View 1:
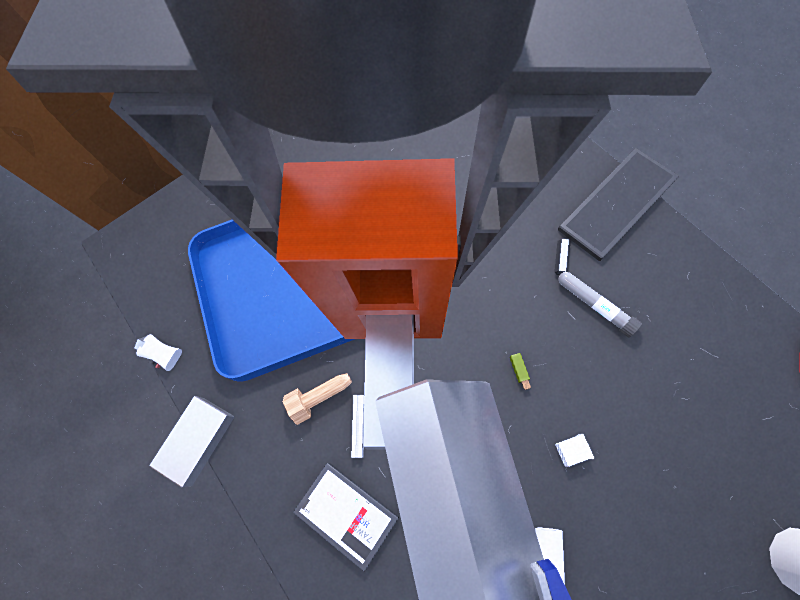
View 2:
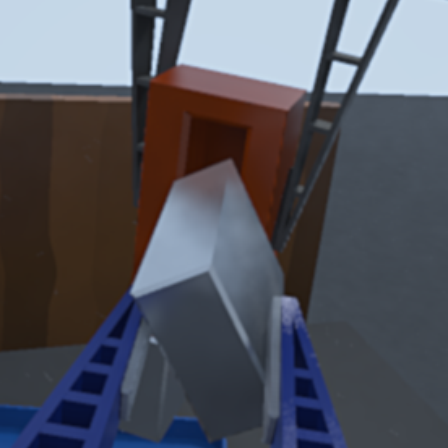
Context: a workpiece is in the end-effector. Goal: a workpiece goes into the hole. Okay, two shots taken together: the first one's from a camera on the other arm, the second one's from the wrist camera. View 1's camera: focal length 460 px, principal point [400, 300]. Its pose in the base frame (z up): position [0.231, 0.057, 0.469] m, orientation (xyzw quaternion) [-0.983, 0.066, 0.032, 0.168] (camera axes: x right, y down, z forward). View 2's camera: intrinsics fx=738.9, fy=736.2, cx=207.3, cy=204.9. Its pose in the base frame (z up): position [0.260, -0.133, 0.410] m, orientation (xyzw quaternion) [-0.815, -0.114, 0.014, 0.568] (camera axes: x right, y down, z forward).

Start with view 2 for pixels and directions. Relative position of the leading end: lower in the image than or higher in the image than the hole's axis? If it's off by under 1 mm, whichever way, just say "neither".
Lower
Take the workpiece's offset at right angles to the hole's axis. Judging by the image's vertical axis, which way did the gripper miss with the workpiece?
Down
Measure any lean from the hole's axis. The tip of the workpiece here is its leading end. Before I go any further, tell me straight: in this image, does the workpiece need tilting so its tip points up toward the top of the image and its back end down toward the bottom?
Yes
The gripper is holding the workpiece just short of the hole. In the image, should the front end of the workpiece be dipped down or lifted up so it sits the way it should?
up
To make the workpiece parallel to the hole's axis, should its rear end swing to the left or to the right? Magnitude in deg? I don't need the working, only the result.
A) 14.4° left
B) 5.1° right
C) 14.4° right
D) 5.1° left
A
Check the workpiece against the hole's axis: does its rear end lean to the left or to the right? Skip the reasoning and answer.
Right
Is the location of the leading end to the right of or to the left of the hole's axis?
Right
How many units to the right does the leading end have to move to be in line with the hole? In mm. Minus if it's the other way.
-18
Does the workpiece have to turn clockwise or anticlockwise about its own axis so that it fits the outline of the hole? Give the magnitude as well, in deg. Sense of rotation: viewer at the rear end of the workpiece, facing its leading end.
31.9° clockwise
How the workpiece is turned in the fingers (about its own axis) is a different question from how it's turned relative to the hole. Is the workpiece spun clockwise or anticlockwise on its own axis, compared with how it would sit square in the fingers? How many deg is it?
31.9° anticlockwise
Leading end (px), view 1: [436, 388]
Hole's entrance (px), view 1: [381, 292]
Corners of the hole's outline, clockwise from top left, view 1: [339, 272], [410, 271], [413, 308], [359, 309]
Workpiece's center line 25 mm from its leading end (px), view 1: [458, 470]
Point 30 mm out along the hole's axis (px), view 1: [380, 382]
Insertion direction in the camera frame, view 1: [0.00, -0.96, 0.27]
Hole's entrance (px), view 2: [209, 181]
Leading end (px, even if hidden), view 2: [229, 227]
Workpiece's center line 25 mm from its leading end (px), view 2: [224, 260]
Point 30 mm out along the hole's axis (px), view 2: [178, 212]
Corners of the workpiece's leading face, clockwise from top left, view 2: [179, 182], [229, 162], [278, 270], [230, 288]
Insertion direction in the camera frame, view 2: [0.33, -0.36, 0.87]
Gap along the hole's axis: 32 mm
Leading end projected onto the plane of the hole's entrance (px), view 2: [257, 191]
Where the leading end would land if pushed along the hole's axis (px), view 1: [434, 291]
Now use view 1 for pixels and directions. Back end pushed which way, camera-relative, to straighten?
Away from the camera.
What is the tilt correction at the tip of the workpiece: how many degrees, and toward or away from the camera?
4.6° toward the camera
